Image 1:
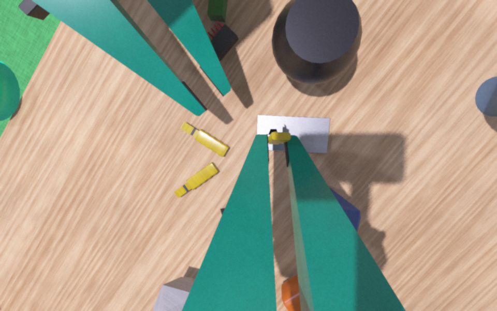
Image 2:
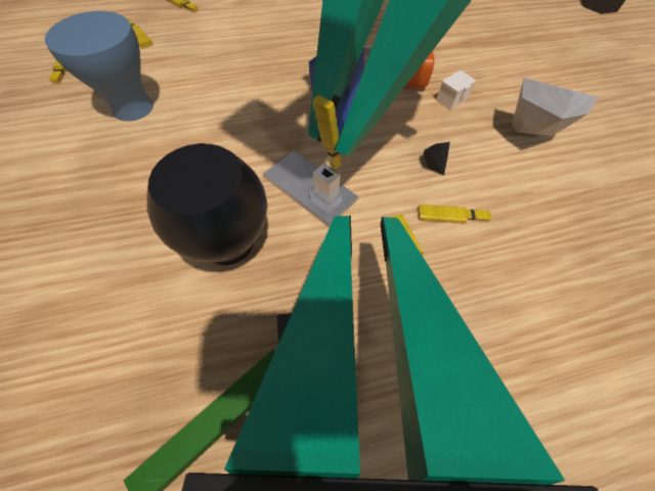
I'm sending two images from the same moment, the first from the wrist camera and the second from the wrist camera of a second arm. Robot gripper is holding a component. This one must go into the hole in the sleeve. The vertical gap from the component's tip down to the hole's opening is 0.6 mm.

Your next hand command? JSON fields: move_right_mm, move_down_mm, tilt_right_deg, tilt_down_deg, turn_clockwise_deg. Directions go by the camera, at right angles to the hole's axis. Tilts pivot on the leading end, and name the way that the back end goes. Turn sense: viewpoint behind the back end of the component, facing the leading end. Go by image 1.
{"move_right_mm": 0.1, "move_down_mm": -6.7, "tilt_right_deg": -5, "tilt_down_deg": 8, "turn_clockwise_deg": 1}
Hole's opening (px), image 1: (273, 131)
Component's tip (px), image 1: (273, 141)
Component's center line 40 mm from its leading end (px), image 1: (280, 136)
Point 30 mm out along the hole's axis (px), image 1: (273, 133)
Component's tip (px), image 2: (334, 165)
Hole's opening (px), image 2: (326, 173)
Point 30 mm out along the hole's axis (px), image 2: (328, 129)
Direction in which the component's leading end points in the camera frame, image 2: [0.14, 0.43, 0.89]
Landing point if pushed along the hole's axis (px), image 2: (334, 166)
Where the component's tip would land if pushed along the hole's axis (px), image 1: (273, 141)
